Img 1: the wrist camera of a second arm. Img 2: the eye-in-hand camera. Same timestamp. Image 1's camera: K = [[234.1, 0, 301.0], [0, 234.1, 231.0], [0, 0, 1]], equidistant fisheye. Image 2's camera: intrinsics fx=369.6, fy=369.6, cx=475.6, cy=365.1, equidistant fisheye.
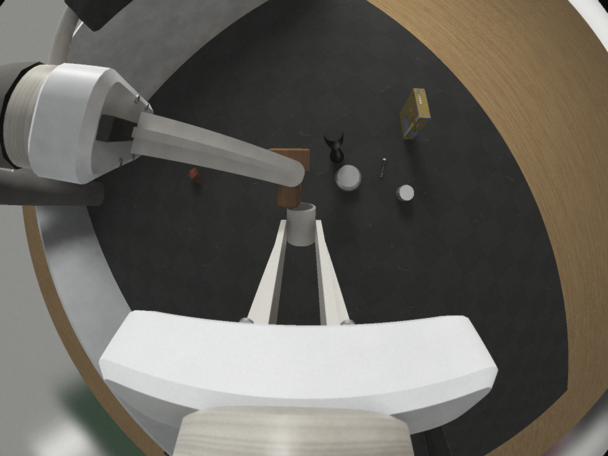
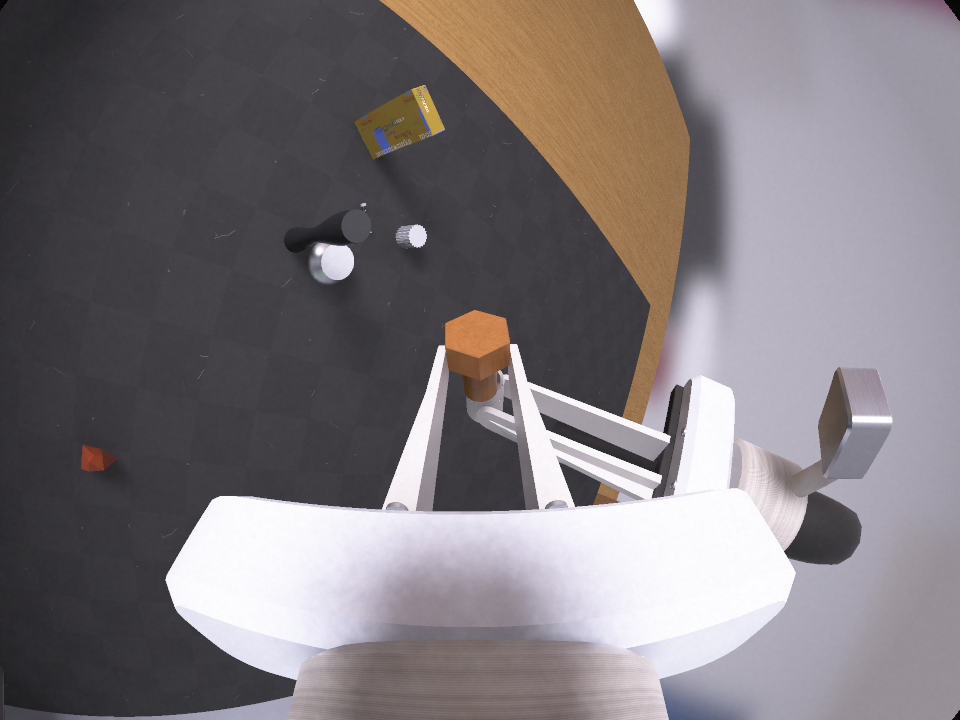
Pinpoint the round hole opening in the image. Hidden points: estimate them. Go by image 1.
[301, 206]
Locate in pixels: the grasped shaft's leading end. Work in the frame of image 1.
[288, 206]
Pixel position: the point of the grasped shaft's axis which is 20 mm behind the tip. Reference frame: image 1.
[288, 179]
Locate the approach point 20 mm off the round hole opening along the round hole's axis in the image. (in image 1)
[301, 180]
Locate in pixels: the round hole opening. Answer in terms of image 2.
[484, 378]
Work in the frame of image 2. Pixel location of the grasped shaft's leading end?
[480, 391]
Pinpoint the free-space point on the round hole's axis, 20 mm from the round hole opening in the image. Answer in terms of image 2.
[484, 353]
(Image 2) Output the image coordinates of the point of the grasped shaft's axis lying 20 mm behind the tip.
[479, 365]
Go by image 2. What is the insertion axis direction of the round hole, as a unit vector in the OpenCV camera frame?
[0.03, 0.67, 0.75]
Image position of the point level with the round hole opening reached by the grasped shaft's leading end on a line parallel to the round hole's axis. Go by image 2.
[480, 392]
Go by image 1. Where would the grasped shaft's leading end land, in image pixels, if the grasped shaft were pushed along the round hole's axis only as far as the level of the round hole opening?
[288, 207]
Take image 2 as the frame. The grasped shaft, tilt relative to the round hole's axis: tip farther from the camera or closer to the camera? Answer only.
closer
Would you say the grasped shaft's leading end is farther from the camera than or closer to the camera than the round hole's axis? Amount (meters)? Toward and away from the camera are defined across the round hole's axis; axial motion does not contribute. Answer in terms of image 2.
0.010 m closer
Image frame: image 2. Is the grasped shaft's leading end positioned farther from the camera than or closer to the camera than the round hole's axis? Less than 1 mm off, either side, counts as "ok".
closer
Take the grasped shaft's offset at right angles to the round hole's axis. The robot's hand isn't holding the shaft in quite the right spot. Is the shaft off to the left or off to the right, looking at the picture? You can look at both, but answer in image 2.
It's off to the left.
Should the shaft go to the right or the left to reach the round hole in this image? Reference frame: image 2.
The right
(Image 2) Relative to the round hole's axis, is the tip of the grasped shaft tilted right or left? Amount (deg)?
1.8° right
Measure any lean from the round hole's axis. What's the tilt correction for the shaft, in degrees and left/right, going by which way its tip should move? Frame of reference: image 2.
1.8° left
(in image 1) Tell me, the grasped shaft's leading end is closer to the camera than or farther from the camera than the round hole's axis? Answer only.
closer
